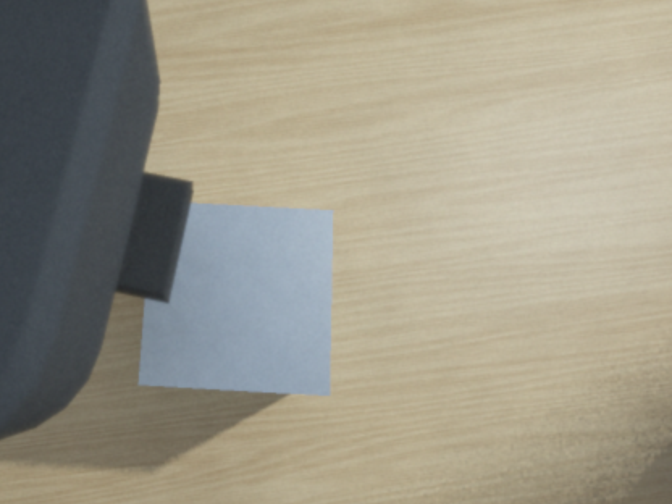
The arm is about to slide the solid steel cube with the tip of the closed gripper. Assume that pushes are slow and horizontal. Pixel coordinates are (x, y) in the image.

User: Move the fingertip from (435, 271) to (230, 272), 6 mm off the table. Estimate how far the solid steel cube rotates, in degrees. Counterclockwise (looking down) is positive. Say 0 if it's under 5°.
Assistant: 22

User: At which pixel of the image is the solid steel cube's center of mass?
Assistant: (234, 305)

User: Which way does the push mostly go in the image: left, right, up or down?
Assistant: left
